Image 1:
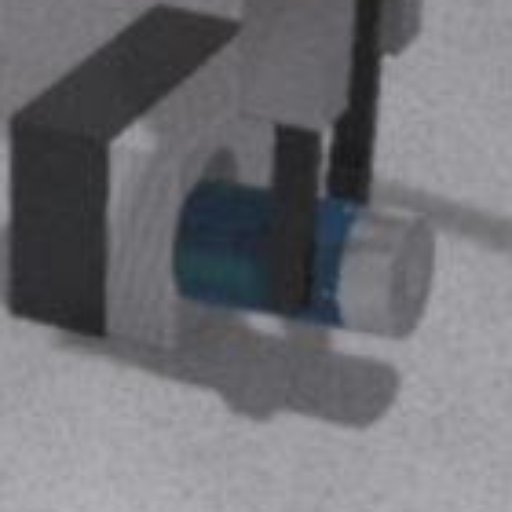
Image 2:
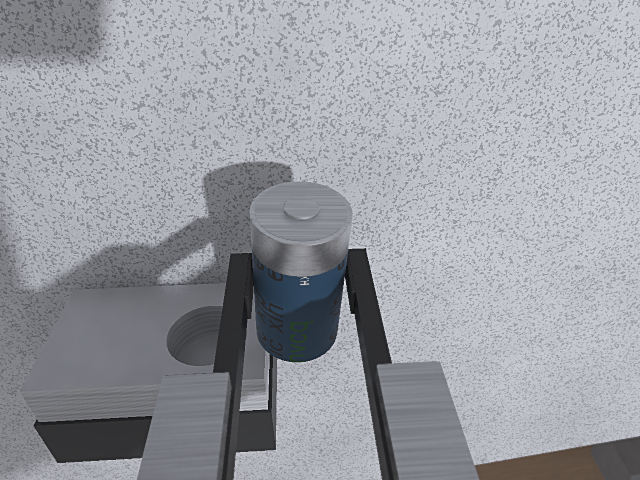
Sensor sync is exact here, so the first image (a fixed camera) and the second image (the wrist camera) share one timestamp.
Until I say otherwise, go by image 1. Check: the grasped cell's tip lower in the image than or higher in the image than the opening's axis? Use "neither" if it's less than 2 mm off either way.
lower
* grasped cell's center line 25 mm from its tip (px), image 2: (298, 286)
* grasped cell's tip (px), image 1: (198, 239)
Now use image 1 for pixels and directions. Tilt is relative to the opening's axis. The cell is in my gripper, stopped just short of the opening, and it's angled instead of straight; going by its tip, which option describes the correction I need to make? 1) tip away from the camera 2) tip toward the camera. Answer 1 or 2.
2
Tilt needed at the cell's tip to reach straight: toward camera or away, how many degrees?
Toward, 5.3°
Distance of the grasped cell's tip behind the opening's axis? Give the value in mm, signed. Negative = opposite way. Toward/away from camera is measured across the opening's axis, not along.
-39.5
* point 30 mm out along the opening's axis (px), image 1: (313, 231)
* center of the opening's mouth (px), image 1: (213, 207)
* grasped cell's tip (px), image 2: (297, 328)
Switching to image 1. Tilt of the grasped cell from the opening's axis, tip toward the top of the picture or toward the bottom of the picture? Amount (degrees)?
down, 3.3°
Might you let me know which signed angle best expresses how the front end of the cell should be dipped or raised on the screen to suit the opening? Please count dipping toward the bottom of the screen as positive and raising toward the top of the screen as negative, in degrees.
-3.3°
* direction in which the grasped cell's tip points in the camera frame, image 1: [-0.92, -0.19, 0.33]
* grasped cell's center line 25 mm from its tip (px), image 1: (284, 254)
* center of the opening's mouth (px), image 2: (207, 333)
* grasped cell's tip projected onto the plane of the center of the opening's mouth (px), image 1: (157, 229)
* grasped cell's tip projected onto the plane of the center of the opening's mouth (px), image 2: (298, 347)
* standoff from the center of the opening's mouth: 12.0 mm
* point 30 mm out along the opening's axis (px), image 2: (196, 282)
